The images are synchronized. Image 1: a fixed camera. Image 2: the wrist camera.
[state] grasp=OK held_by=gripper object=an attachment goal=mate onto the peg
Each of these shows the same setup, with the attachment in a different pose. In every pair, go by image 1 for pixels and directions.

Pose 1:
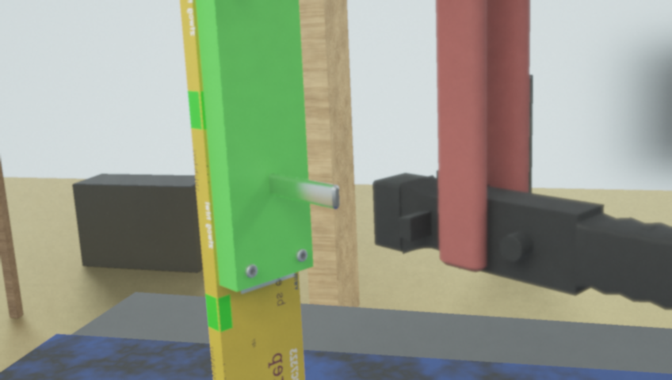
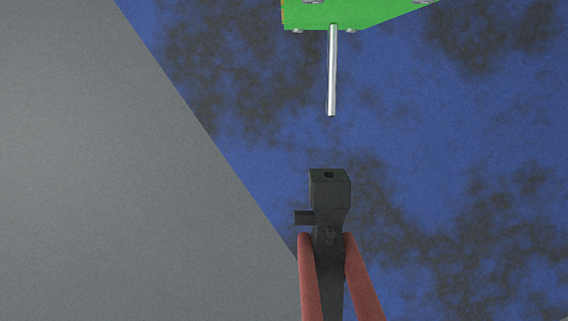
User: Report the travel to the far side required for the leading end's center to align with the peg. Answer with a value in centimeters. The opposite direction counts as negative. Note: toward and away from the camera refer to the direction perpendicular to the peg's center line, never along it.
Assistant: 0.00
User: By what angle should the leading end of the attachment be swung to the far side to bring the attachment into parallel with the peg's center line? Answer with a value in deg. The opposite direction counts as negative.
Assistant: 0
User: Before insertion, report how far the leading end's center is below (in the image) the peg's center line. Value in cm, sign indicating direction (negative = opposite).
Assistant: 0.00
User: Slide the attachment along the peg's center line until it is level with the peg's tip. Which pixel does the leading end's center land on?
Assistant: (337, 197)
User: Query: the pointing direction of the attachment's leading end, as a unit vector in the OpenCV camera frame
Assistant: [-0.68, -0.14, 0.72]

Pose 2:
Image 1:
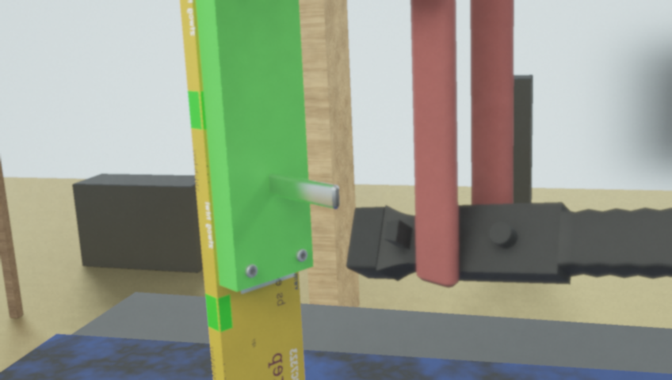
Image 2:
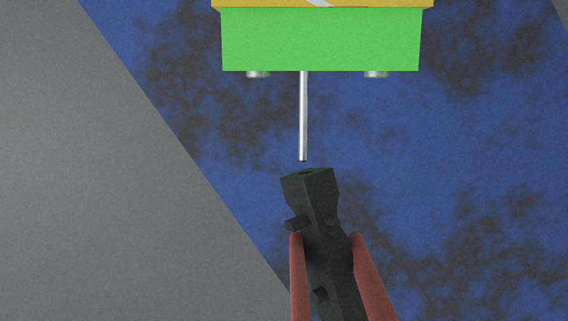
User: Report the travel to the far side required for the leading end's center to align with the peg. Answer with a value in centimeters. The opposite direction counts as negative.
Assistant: -0.61
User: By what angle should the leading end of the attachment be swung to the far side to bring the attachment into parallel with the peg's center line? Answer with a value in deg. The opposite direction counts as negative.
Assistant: 12
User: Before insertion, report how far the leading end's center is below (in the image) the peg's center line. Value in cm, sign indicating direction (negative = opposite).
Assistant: 1.13
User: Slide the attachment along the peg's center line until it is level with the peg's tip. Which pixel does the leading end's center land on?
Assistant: (343, 238)
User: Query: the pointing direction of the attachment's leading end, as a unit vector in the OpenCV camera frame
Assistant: [-0.84, 0.04, 0.55]

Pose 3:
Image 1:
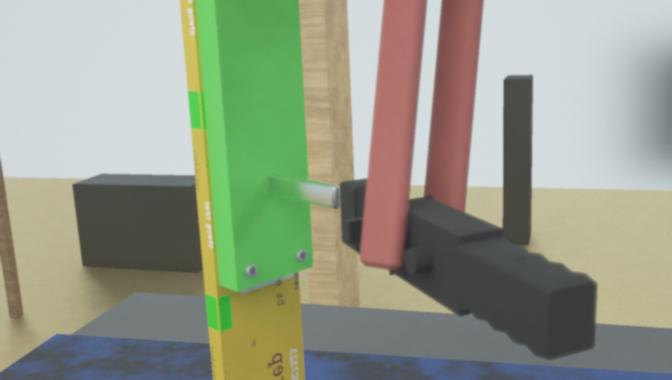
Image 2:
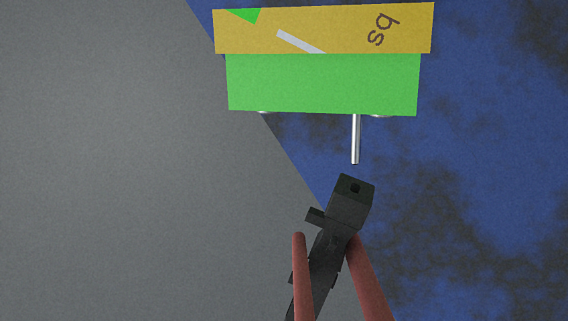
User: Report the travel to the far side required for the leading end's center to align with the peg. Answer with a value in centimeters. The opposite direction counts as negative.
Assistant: -0.07
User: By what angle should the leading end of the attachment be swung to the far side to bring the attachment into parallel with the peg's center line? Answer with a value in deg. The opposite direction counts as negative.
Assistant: -18
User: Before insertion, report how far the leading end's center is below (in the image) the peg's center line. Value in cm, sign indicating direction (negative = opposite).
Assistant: 0.19
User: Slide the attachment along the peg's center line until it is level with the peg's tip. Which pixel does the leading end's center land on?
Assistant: (337, 204)
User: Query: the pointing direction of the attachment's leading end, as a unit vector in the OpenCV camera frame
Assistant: [-0.40, -0.21, 0.89]

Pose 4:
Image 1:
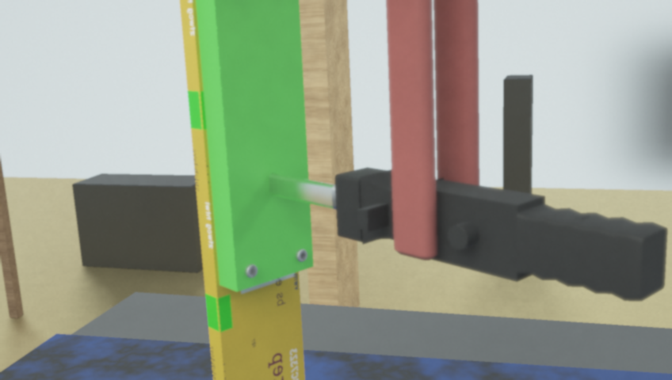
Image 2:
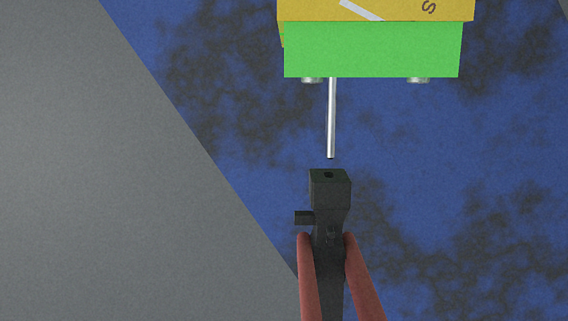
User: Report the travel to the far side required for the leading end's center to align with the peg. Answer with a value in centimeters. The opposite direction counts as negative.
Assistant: -0.01
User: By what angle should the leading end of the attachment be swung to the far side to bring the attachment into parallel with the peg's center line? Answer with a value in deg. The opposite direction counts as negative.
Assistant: 0
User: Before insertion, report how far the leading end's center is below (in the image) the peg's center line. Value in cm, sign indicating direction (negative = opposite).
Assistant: 0.02
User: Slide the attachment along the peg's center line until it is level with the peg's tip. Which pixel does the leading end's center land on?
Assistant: (337, 198)
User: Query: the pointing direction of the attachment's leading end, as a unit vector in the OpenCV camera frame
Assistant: [-0.68, -0.14, 0.72]

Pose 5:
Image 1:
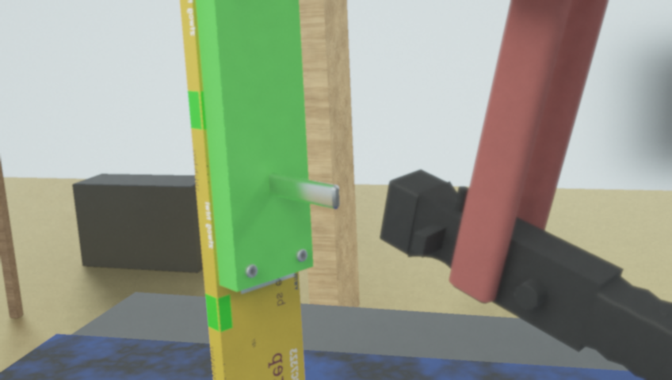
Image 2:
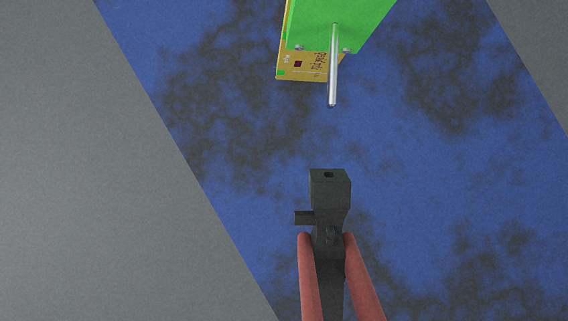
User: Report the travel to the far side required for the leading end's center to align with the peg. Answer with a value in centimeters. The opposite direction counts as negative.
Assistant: 0.06
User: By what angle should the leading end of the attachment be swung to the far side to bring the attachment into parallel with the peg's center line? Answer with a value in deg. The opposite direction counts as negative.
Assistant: 9
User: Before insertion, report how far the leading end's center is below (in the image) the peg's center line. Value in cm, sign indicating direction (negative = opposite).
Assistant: -0.17
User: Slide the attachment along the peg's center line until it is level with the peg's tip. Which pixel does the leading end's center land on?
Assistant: (337, 191)
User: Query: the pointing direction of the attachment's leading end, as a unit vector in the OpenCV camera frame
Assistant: [-0.71, -0.39, 0.58]
